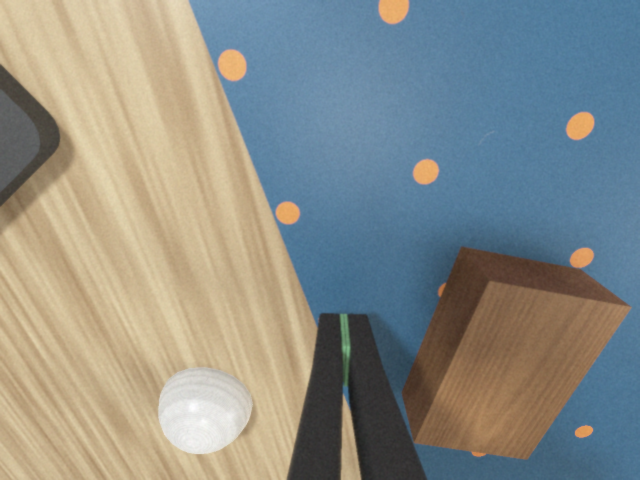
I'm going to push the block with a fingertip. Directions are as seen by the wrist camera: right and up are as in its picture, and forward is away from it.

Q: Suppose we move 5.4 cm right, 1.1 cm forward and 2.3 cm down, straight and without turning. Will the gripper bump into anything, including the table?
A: Yes.

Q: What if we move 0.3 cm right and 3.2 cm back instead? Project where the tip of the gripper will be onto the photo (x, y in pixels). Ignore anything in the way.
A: (359, 360)

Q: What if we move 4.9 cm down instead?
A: (342, 456)

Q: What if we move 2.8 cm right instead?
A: (412, 332)

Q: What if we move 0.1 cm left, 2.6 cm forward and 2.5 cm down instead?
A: (336, 371)
